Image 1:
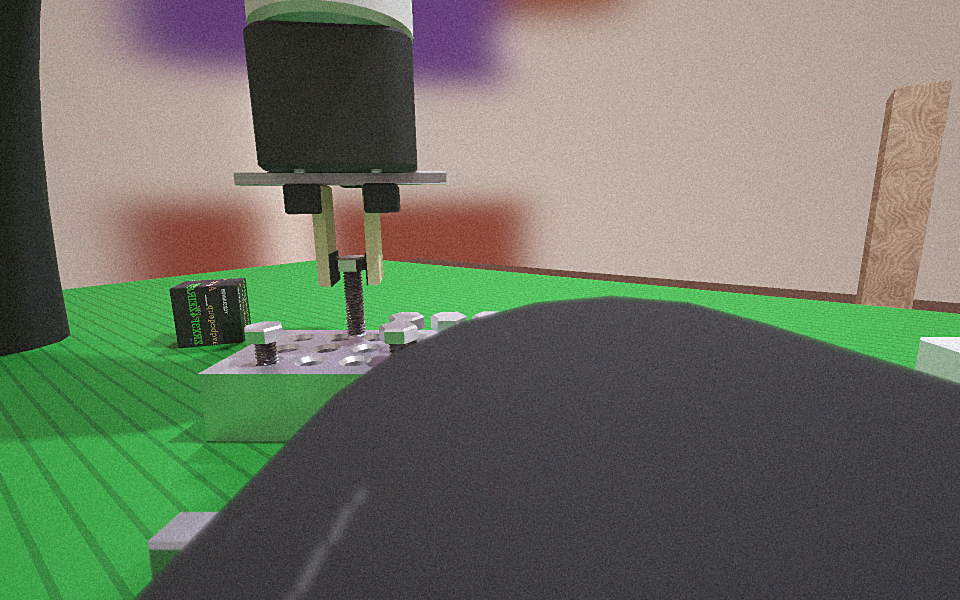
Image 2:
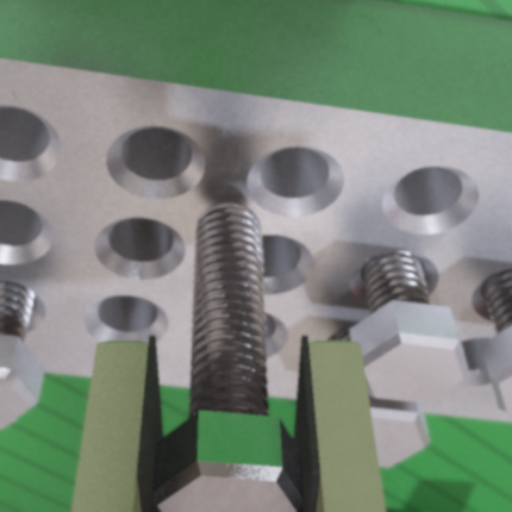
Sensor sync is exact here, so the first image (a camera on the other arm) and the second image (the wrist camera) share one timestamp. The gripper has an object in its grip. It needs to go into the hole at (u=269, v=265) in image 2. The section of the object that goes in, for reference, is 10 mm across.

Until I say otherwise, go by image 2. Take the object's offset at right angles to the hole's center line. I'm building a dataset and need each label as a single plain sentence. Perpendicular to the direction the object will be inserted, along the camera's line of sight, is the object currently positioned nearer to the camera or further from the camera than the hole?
It is positioned nearer to the camera.
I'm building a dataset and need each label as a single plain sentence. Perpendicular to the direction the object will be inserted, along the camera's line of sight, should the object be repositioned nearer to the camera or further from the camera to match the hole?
It should be repositioned further from the camera.
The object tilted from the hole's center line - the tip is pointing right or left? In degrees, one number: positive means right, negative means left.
0.1
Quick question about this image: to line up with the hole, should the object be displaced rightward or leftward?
It should be displaced rightward.
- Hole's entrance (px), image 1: [367, 348]
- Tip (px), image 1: [356, 334]
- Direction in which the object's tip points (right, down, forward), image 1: [0.01, 0.98, 0.20]
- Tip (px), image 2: [228, 224]
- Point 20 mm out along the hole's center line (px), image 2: [275, 374]
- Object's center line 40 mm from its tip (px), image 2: [228, 491]
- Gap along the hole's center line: 3.7 mm
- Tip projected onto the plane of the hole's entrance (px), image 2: [228, 206]
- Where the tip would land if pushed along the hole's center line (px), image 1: [357, 341]
